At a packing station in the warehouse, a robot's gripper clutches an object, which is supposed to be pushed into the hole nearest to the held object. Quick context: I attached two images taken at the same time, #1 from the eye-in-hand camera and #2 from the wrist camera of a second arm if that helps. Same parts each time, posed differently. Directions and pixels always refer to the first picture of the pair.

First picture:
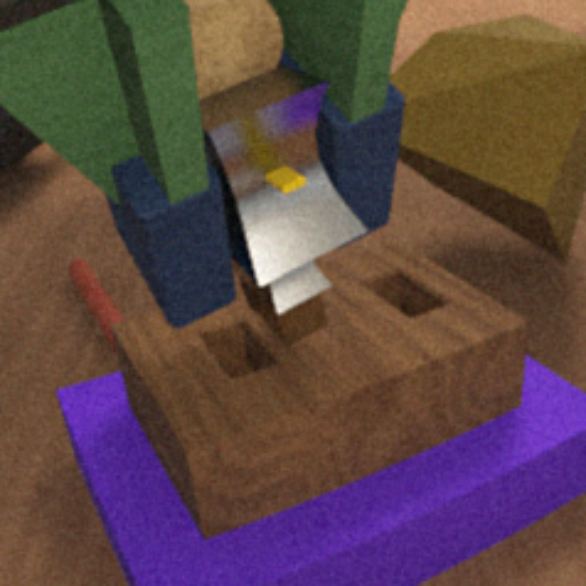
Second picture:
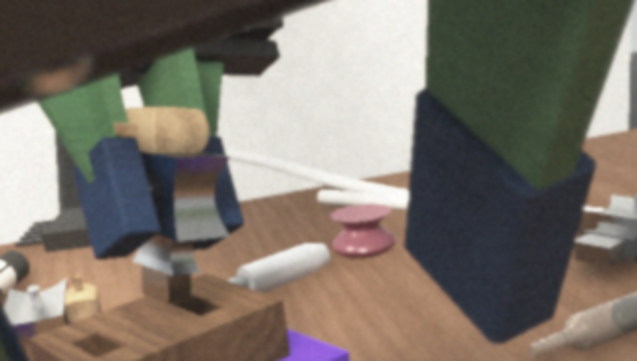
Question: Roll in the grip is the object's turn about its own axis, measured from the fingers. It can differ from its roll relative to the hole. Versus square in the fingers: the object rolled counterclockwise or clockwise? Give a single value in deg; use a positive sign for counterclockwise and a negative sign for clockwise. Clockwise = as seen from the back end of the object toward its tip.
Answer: 0

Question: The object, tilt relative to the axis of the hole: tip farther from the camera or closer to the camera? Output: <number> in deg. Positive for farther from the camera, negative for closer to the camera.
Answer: 5

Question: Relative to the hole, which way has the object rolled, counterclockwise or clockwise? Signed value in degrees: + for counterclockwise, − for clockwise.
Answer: -1

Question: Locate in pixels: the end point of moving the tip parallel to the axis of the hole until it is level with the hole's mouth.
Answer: [289, 339]

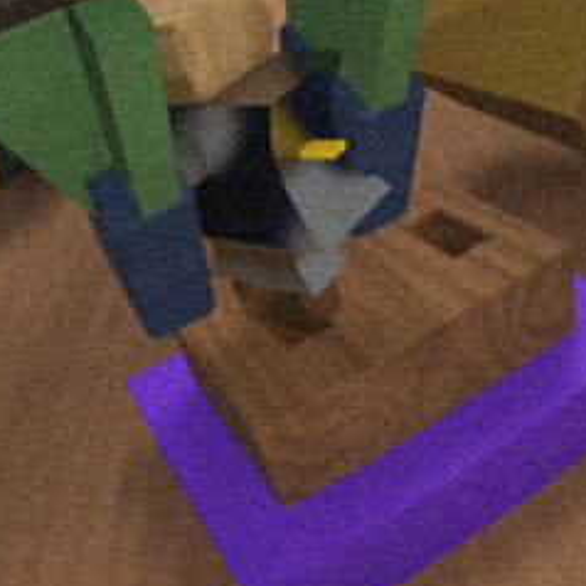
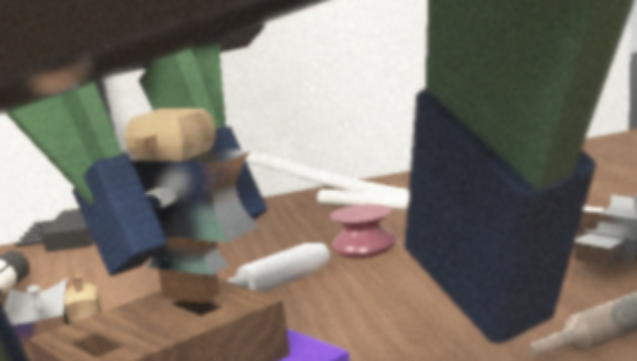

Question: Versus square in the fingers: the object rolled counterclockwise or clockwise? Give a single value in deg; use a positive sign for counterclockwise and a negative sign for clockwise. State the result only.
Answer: 24

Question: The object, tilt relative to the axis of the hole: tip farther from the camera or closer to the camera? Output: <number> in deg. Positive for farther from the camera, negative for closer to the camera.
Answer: 0

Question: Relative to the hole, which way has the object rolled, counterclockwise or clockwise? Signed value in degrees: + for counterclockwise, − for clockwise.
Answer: 25

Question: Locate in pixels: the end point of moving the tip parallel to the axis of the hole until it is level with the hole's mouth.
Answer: [297, 322]
